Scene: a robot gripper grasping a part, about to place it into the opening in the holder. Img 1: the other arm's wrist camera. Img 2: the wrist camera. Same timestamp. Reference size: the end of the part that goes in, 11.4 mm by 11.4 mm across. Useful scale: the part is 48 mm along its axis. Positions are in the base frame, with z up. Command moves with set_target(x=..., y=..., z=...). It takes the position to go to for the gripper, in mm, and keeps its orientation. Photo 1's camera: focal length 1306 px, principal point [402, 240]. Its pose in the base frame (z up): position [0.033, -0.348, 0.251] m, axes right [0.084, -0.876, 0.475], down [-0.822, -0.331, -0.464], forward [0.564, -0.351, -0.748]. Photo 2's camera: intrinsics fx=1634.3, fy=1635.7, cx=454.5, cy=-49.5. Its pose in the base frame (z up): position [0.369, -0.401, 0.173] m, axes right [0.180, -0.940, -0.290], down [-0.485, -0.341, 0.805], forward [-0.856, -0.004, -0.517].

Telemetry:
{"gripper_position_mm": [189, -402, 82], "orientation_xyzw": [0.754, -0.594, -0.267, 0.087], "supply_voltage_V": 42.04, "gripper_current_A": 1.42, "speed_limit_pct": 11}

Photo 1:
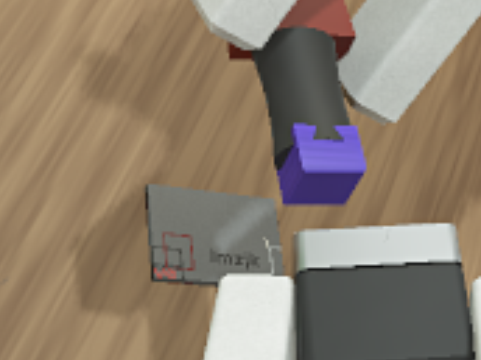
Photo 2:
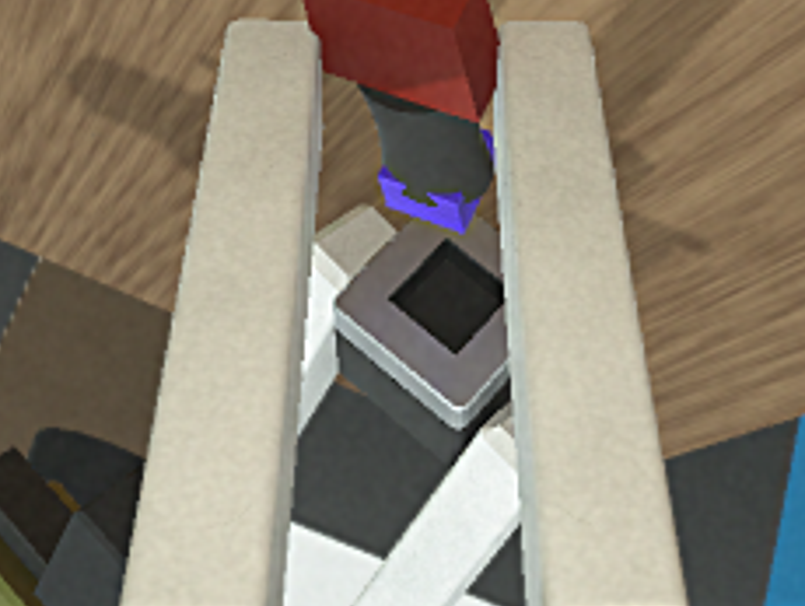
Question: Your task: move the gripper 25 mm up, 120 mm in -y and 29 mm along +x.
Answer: set_target(x=218, y=-522, z=107)
